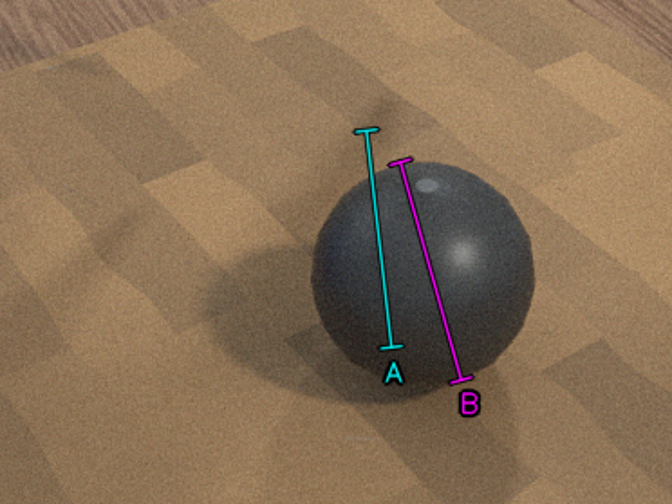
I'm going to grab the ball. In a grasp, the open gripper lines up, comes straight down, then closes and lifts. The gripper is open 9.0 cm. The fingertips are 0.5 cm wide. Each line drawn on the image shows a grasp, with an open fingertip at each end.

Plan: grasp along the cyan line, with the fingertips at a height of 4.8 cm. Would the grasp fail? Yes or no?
Yes
